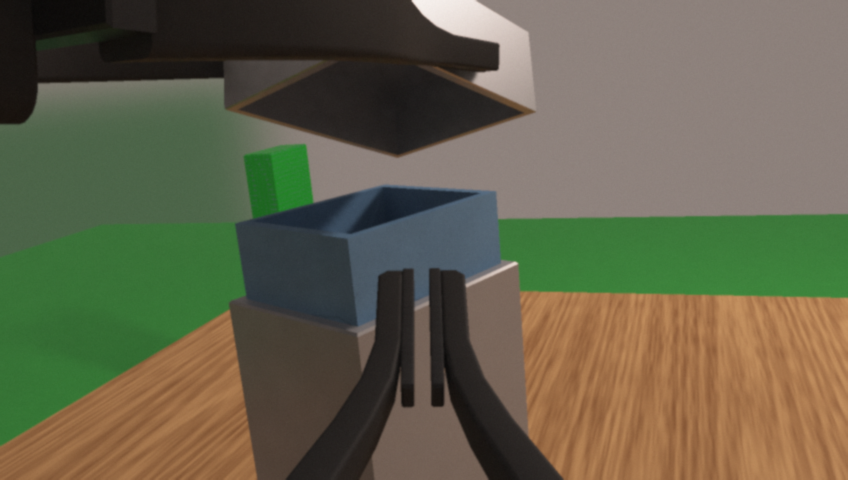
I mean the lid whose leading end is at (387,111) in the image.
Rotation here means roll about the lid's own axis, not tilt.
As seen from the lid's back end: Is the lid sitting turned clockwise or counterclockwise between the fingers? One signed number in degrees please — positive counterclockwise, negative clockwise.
-1.7

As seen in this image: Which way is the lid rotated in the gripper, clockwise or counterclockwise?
Counterclockwise

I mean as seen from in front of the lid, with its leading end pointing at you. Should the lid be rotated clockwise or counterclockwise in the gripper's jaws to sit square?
Clockwise
